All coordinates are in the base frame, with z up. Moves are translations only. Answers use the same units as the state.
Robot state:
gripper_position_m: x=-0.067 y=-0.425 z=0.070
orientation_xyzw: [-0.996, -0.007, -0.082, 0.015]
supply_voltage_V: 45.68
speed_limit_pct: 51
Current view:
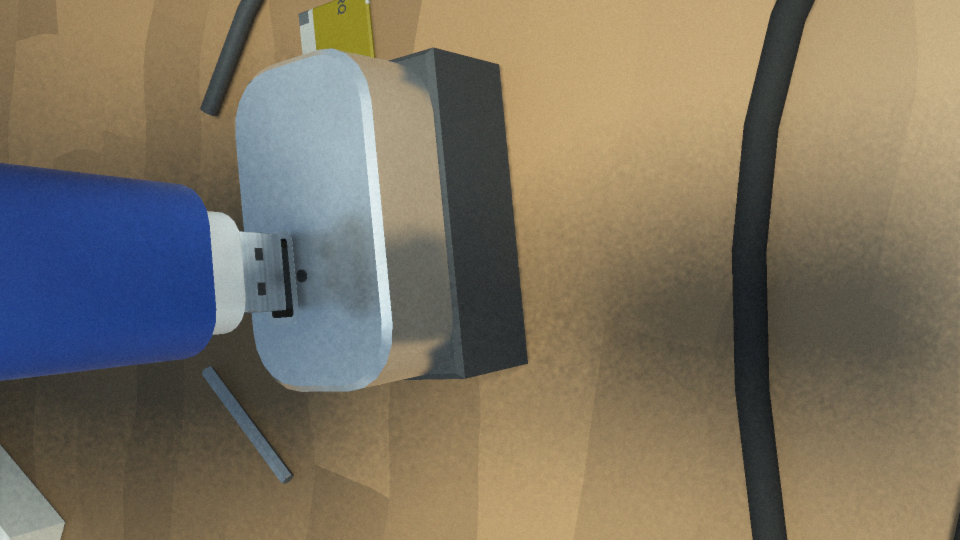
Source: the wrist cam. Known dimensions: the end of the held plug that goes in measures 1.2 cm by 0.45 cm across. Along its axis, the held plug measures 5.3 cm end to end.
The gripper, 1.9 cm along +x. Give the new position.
x=-0.048 y=-0.425 z=0.070

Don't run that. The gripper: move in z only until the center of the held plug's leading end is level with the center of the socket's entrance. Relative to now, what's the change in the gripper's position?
x=0.000 y=0.000 z=-0.002
